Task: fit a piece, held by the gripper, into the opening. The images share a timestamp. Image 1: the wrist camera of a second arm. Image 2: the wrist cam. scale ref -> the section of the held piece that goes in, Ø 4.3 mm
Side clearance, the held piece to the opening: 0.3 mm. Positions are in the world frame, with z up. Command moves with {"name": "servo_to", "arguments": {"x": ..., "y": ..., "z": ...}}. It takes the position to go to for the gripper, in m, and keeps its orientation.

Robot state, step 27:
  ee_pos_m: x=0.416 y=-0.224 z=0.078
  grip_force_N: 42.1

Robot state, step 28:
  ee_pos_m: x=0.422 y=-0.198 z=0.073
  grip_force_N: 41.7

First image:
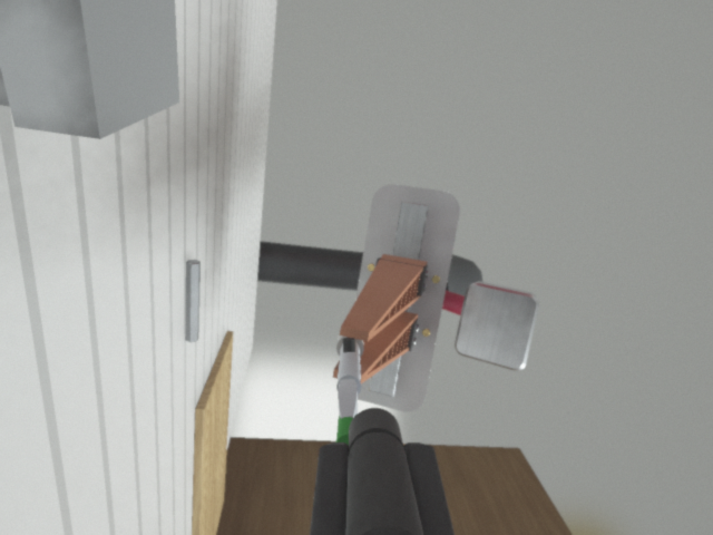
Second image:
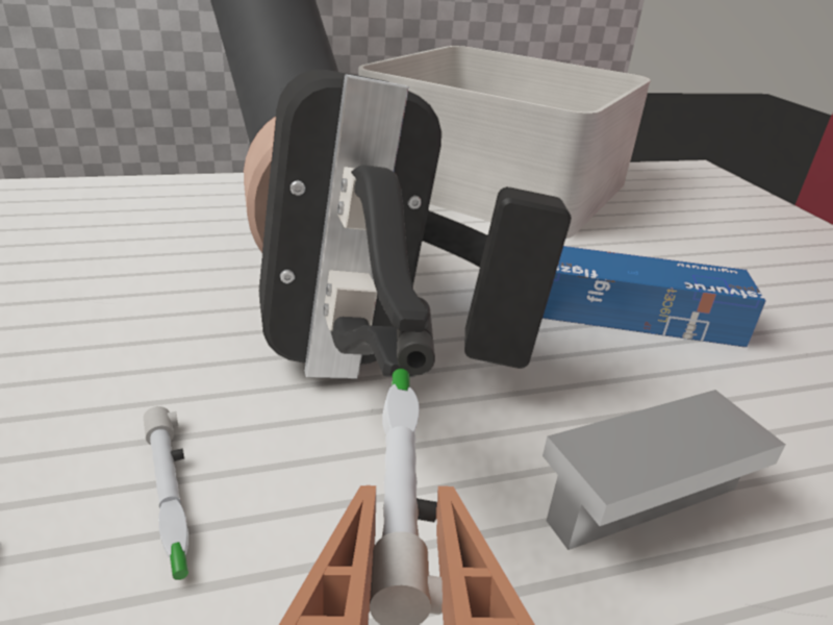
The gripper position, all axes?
x=0.422 y=-0.198 z=0.073

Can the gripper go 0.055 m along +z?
{"name": "servo_to", "arguments": {"x": 0.422, "y": -0.198, "z": 0.128}}

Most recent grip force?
41.7 N
